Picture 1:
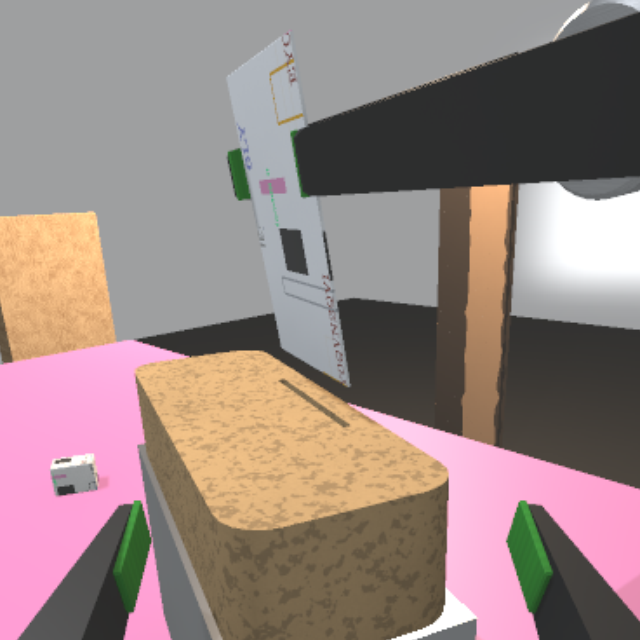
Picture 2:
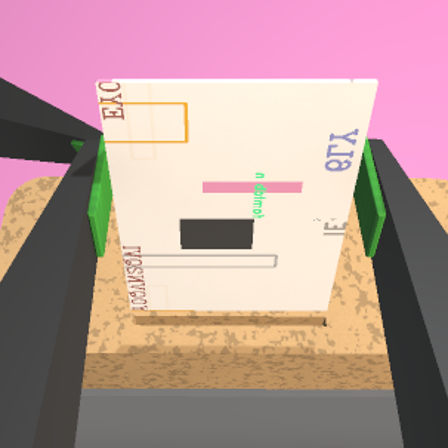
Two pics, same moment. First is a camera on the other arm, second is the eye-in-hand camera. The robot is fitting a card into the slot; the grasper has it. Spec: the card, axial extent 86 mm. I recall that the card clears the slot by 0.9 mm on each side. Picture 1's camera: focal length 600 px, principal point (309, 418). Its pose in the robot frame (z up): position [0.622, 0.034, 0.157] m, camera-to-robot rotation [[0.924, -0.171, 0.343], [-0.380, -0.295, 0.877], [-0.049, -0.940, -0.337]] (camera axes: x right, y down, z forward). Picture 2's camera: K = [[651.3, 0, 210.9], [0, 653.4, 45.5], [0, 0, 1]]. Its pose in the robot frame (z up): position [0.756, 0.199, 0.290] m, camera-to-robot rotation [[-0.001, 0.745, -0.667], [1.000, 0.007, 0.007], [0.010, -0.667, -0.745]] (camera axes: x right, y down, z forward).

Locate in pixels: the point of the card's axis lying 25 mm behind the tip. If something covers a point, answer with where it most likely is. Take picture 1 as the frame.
(297, 287)

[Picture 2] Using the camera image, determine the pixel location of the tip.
(229, 309)

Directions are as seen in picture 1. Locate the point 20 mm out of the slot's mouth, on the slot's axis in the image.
(307, 339)

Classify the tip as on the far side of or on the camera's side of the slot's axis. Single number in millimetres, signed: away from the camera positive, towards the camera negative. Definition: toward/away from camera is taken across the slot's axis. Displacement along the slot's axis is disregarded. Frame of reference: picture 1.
0

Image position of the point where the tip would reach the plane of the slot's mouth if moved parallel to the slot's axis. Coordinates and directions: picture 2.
(227, 324)

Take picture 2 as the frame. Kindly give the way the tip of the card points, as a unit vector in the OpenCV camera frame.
[0.00, 0.77, 0.64]

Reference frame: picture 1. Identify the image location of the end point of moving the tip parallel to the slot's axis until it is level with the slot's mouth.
(313, 400)

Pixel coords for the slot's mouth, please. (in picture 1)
(310, 400)

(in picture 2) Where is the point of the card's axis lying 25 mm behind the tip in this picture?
(230, 258)

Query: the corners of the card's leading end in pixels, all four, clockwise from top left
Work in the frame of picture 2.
(136, 307), (321, 307), (322, 310), (136, 310)

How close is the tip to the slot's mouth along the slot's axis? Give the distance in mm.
12 mm

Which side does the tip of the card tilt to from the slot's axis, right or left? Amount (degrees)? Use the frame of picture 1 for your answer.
7.4 deg right

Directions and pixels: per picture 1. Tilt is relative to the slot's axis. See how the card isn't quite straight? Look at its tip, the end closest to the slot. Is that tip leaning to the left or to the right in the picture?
Right

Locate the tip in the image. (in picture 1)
(311, 365)

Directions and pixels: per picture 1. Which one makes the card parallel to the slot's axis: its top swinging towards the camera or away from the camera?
Away

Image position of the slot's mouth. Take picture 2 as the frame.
(230, 320)
